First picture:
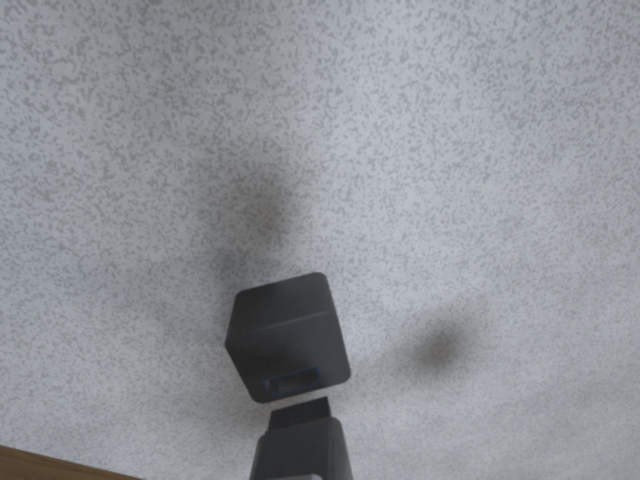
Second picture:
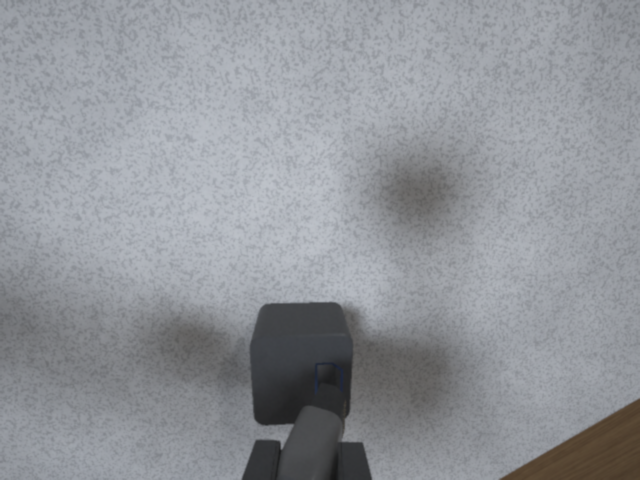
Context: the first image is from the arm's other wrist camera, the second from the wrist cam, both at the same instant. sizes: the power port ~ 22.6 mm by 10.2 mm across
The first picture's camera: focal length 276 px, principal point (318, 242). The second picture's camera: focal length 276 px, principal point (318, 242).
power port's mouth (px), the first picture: (293, 381)
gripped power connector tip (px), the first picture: (302, 414)
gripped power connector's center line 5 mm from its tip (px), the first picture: (302, 423)
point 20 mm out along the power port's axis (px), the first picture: (295, 429)
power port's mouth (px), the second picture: (328, 386)
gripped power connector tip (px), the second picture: (333, 409)
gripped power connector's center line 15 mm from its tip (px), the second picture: (320, 445)
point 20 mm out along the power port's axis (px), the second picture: (335, 427)
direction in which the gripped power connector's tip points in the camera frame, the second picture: [0.33, -0.22, 0.92]
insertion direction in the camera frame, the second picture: [-0.08, -0.25, 0.96]
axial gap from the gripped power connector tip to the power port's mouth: 15.3 mm
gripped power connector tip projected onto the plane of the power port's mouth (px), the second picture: (328, 380)
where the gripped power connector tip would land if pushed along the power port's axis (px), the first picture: (299, 379)
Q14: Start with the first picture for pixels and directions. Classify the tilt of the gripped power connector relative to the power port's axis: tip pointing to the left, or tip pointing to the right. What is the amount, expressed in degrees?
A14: 3.9° right
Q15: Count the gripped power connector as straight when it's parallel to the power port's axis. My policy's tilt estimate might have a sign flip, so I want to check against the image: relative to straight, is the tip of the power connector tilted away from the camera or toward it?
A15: The tip is tilted away from the camera.
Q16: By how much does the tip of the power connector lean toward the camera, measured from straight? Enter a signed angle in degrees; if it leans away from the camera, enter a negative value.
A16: -23.1°
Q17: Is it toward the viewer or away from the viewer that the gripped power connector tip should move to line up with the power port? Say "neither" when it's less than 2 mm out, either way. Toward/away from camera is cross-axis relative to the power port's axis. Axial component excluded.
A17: neither
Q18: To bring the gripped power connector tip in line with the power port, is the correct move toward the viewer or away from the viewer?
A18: away
